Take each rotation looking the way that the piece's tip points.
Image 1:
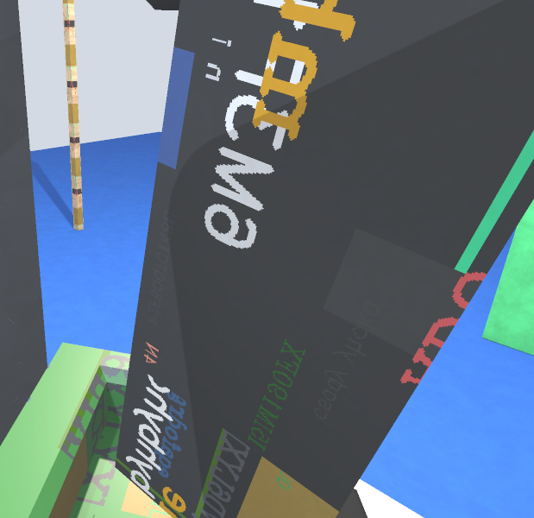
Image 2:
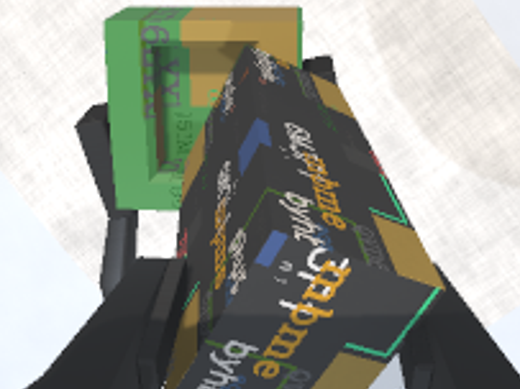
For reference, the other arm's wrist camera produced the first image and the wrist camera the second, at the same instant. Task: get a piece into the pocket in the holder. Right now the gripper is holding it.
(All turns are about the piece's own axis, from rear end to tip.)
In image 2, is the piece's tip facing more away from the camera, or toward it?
Away
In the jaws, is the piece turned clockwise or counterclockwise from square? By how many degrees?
Clockwise, 27 deg
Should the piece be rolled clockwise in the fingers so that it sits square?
No
